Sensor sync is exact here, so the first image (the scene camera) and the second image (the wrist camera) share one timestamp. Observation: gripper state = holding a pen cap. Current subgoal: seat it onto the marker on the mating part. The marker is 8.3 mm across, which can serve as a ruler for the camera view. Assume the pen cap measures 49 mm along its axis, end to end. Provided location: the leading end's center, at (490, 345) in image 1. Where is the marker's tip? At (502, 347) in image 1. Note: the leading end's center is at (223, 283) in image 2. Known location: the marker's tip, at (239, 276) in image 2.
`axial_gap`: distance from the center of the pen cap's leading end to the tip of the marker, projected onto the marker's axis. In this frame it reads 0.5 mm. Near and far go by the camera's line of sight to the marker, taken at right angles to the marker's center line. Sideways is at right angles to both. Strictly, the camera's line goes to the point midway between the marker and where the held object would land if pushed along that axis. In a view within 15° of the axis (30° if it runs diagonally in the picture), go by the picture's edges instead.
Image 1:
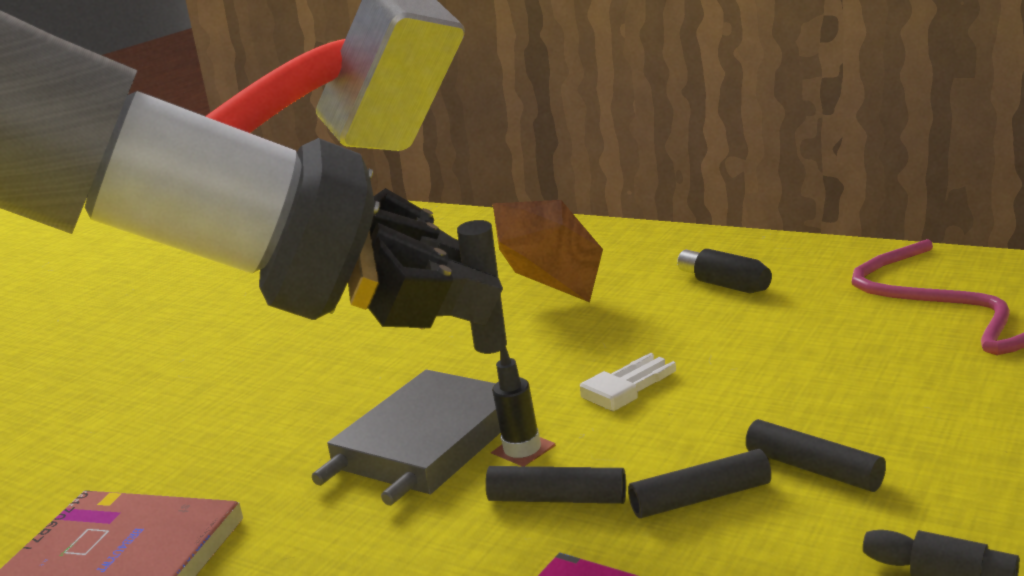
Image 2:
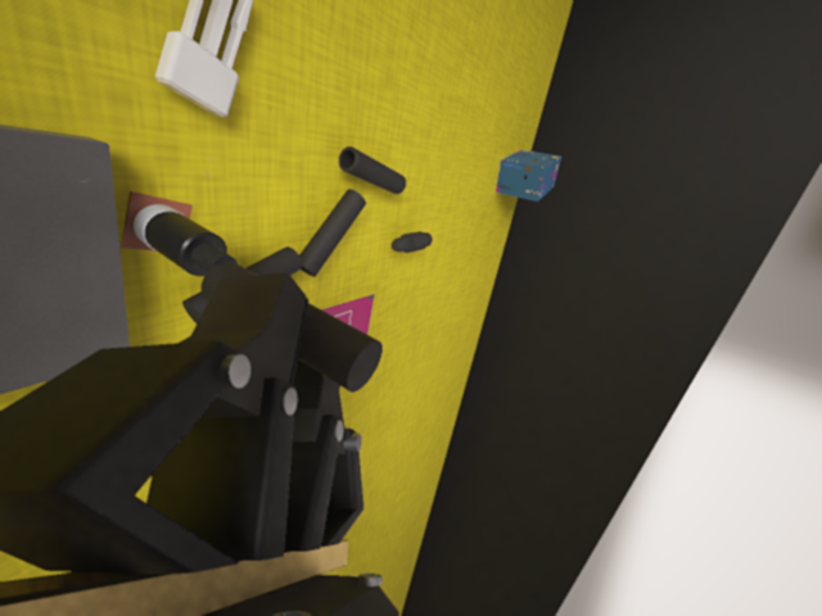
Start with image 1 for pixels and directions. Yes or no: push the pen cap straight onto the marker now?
No. Tilt the pen cap's tail end 3 degrees left and 2 degrees farther from the camera, pivoting on its leading end. Shift the pen cap 4 mm right and 2 mm closer to the camera. Then slide it straight on.
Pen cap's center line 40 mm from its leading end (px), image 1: (477, 249)
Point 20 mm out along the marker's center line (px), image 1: (493, 299)
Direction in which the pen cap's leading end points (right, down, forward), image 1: [0.11, 0.88, 0.46]
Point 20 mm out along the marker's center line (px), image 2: (285, 306)
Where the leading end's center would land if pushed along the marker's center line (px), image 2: (221, 282)
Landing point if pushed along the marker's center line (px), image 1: (490, 346)
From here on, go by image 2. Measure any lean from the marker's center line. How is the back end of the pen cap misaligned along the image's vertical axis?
Tilted up
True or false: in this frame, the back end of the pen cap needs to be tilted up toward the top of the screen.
False
